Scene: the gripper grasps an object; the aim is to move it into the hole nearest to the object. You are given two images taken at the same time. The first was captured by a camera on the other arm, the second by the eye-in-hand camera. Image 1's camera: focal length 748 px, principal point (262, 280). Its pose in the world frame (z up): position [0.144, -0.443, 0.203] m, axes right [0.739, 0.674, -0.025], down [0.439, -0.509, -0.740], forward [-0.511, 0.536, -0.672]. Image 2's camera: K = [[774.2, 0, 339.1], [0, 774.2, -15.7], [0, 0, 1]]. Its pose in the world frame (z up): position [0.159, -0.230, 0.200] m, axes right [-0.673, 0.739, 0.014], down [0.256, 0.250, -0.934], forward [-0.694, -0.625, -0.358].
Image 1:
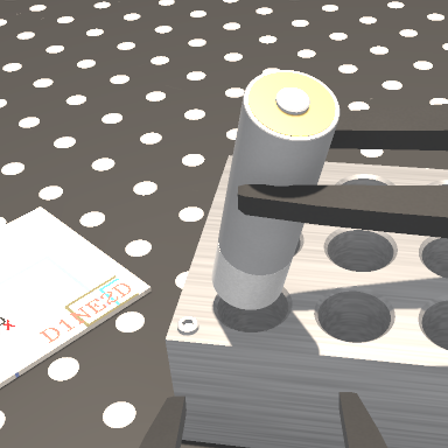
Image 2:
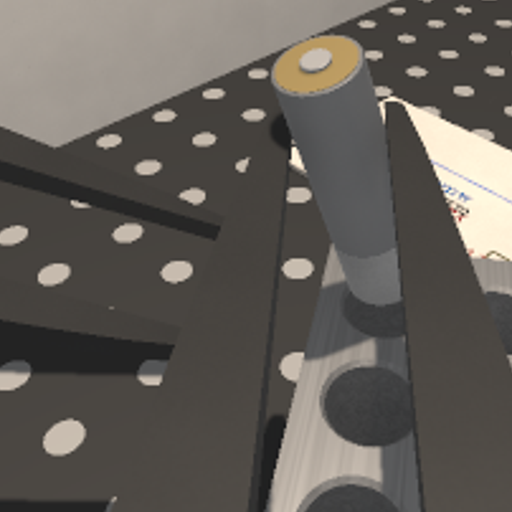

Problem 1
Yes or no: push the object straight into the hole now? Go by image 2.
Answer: No. Swing the object's back end 14 degrees to the right and 12 degrees further from the camera, pivoting on its leading end. Move the object 1 mm nearer to the camera. Then guide it straight in.
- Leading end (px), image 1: (247, 279)
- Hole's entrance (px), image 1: (252, 303)
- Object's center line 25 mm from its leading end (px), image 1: (260, 228)
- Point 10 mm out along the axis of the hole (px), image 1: (251, 279)
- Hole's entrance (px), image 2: (384, 303)
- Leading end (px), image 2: (385, 270)
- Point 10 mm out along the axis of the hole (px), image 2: (385, 273)
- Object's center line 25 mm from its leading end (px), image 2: (364, 205)
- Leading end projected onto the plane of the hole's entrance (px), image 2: (384, 300)
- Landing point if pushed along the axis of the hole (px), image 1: (248, 303)
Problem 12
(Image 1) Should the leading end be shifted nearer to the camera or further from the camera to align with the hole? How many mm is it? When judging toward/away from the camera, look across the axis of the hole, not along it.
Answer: 0 mm
